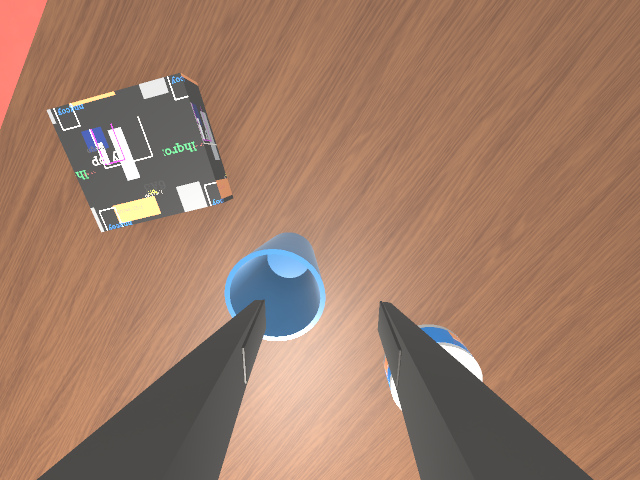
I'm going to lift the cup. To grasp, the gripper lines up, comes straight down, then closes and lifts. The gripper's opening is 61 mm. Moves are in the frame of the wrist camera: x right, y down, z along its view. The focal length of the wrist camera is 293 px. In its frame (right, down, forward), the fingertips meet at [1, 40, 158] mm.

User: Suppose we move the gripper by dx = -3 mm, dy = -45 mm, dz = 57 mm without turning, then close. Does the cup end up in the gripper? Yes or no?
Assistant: No
